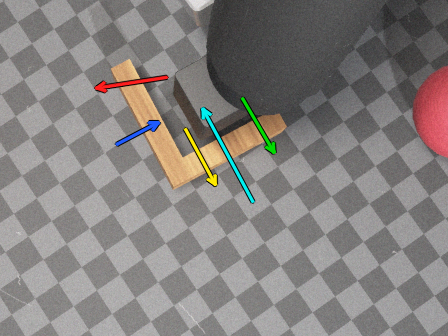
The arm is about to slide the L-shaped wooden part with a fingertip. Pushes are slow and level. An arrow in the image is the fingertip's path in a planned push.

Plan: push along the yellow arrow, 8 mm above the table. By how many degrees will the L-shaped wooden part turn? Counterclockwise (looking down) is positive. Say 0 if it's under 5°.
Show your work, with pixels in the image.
The push goes from (185, 129) to (215, 184).
In the image, it goes mostly down.
The center of mass is at (187, 133).
The push's line passes through the center of mass.
Pushing down, through the center of mass, slides it with almost no turn.
Answer: 0
